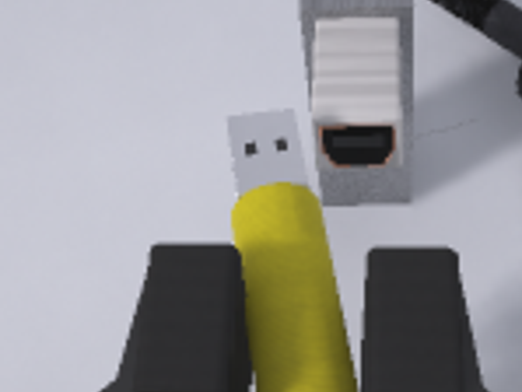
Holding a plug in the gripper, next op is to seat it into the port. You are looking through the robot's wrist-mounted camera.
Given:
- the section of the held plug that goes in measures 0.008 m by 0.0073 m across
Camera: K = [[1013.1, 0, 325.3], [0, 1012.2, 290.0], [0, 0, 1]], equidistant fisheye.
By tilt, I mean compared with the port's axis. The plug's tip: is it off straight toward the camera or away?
Away, by 3.1°.

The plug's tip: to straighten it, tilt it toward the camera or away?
Toward, by 3.1°.

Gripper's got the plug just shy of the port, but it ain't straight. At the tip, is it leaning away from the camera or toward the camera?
Away

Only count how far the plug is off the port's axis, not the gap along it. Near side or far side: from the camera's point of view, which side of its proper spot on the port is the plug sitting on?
Near side

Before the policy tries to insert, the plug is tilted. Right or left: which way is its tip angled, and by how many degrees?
Left, 10.7 degrees

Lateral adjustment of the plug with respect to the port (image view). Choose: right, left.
Right
